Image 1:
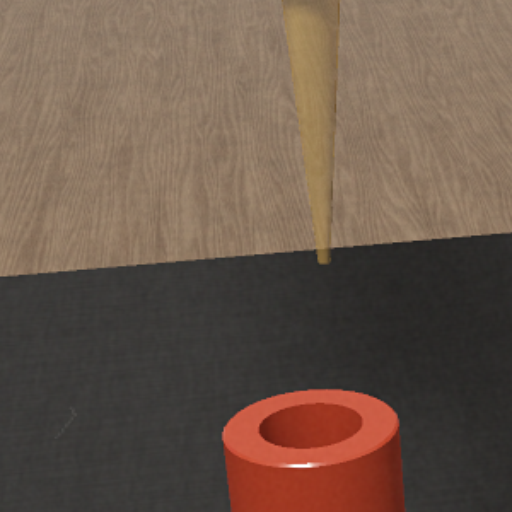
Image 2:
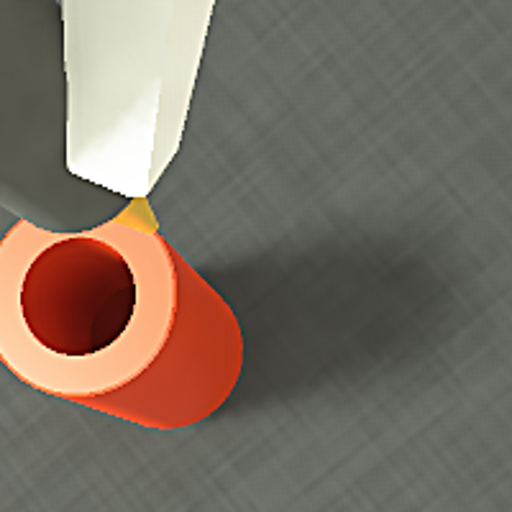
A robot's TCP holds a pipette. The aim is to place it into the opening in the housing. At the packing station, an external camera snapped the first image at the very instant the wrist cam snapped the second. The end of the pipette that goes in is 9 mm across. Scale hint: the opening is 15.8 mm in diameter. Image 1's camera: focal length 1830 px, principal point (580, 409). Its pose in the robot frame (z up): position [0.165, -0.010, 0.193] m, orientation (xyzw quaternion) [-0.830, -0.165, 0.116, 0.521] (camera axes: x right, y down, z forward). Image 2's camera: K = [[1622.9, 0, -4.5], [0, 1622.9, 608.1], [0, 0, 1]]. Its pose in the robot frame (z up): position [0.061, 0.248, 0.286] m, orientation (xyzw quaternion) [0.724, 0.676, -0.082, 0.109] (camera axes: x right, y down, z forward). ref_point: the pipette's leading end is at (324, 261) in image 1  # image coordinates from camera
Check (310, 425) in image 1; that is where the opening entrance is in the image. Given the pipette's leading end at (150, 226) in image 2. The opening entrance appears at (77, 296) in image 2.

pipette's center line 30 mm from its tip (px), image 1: (314, 70)
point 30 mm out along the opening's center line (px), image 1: (293, 238)
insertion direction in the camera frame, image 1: [0.02, 0.90, 0.43]
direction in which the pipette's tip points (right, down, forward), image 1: [-0.01, 0.90, 0.43]
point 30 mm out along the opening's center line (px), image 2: (21, 261)
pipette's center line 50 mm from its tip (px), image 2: (60, 144)
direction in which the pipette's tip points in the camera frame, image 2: [0.25, -0.08, 0.96]
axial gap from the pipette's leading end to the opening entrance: 20.9 mm
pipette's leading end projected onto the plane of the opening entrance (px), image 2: (178, 254)
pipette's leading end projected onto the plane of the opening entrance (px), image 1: (334, 385)
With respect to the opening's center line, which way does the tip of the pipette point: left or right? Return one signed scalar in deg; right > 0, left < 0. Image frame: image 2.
-1
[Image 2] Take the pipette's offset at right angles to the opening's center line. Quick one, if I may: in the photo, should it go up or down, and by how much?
Down, 4.9 mm
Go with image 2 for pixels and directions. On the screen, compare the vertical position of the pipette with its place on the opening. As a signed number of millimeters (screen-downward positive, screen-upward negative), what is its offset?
-4.9 mm
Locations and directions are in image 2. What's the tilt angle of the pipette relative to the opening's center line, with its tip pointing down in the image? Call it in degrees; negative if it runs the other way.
-2
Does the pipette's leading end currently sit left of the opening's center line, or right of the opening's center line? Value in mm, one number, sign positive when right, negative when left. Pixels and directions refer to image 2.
13.5
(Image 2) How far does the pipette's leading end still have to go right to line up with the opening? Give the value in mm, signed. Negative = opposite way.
-13.5
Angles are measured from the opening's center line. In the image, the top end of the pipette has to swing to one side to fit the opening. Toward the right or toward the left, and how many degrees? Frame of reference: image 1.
Toward the left, 2°
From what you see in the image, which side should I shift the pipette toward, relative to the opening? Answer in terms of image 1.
The left
